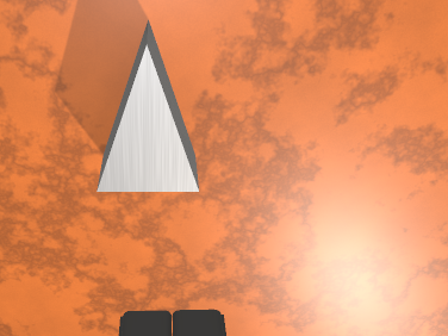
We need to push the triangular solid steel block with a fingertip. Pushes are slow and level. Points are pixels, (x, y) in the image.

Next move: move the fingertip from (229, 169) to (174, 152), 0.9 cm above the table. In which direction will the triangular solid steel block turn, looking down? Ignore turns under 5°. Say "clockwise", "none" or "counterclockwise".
clockwise
